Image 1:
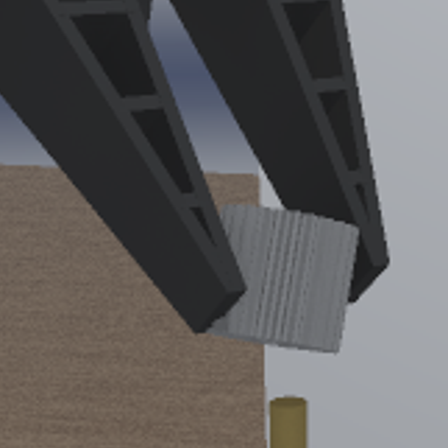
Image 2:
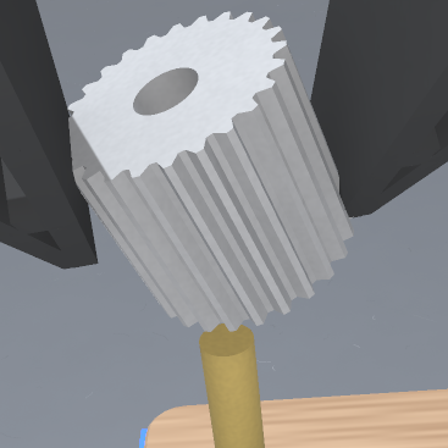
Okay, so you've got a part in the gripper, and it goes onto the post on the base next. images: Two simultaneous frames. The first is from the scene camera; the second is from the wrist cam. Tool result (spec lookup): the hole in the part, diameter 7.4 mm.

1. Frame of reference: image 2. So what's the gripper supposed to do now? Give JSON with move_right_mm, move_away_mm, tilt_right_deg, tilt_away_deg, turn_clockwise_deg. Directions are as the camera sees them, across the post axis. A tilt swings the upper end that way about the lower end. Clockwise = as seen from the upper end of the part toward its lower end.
{"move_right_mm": -4.2, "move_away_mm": -1.3, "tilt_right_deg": 18, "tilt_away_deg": 11, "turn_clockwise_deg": 0}
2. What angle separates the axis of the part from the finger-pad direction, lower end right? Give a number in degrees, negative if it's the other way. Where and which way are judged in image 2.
19
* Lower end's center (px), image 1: [269, 342]
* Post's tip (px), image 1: [288, 402]
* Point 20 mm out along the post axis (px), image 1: [285, 299]
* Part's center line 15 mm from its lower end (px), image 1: [283, 262]
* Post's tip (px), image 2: [226, 339]
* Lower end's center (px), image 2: [249, 247]
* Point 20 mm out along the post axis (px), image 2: [209, 202]
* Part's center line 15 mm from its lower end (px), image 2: [199, 153]
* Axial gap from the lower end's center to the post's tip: 12.6 mm
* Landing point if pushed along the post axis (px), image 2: [257, 329]
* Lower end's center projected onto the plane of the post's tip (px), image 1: [271, 407]
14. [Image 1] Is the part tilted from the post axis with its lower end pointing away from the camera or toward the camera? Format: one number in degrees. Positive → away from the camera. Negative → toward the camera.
-18
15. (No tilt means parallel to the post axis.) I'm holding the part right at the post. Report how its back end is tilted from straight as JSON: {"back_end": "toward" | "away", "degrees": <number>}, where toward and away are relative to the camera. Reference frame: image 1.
{"back_end": "away", "degrees": 18}
